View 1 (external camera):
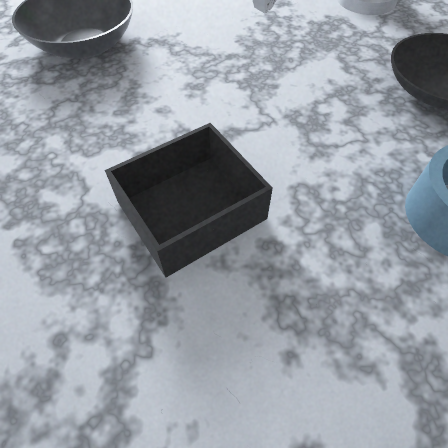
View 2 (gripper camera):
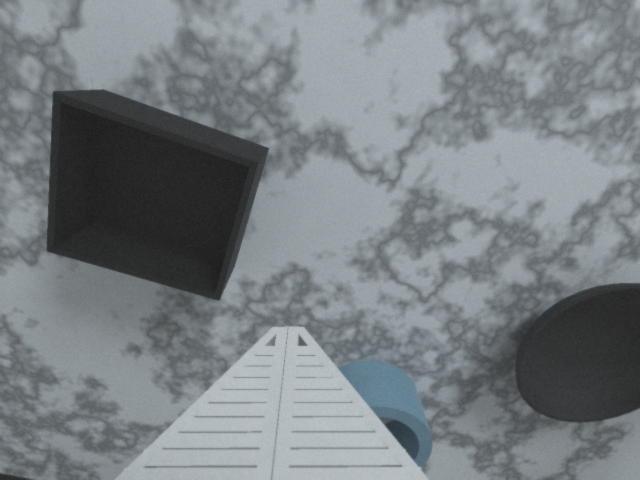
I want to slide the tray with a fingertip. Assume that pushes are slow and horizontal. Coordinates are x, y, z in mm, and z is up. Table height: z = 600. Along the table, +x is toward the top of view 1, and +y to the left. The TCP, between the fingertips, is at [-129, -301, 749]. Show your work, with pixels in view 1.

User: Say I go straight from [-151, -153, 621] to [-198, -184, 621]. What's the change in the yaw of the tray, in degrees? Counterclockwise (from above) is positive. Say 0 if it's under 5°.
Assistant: Center of mass: [189, 199]
Path: [101, 159] to [125, 197]
Looking along the push, its line passes 48 mm right of the center of mass.
Pushing on the right turns it counterclockwise.
Answer: 17
